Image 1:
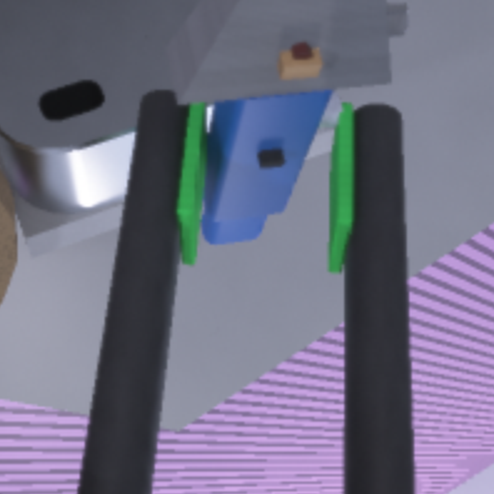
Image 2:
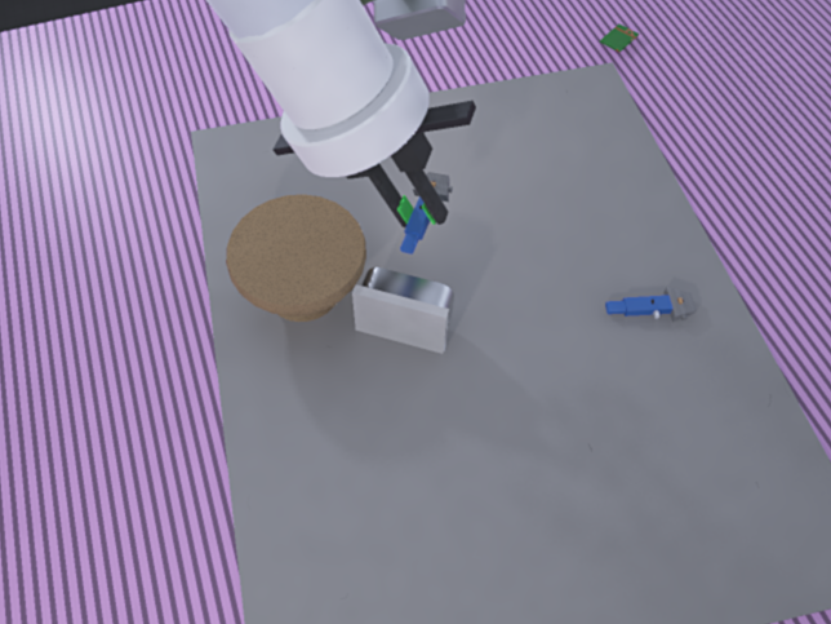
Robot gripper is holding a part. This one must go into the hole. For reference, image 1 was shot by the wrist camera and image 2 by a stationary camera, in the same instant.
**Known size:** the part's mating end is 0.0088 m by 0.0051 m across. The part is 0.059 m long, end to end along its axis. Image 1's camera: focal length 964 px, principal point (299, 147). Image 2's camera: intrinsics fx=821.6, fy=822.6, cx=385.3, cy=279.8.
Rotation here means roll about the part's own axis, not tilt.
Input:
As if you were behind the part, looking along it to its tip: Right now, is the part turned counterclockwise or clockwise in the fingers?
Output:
counterclockwise
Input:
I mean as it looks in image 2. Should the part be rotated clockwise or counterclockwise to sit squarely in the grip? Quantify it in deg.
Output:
counterclockwise, 16°
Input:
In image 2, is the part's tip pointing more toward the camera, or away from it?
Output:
toward
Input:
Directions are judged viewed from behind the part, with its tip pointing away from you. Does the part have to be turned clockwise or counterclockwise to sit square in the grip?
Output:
clockwise
